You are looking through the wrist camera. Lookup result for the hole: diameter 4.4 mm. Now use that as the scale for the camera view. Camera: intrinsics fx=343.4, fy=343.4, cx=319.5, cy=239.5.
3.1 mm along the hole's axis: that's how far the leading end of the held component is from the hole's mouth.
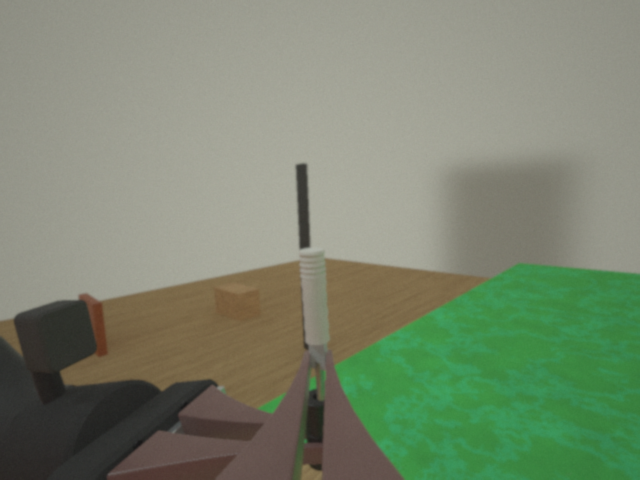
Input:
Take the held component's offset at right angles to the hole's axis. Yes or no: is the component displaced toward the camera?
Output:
Yes
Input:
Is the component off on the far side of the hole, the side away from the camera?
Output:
No
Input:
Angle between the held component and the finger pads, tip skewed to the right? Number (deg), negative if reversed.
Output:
0
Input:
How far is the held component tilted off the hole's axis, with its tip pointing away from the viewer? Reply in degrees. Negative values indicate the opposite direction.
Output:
0
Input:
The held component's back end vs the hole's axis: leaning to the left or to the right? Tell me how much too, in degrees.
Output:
0 deg
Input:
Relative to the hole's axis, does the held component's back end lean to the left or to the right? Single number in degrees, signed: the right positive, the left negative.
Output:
0
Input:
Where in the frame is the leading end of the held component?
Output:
(321, 397)
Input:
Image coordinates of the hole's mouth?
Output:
(317, 396)
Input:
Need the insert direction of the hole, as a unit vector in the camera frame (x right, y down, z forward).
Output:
[0.06, 0.98, 0.16]
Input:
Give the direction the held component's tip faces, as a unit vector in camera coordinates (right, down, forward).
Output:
[0.06, 0.99, 0.16]
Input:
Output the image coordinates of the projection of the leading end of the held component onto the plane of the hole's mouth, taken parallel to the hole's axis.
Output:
(321, 404)
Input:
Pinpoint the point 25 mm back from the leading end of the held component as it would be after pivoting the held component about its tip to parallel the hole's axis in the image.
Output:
(317, 344)
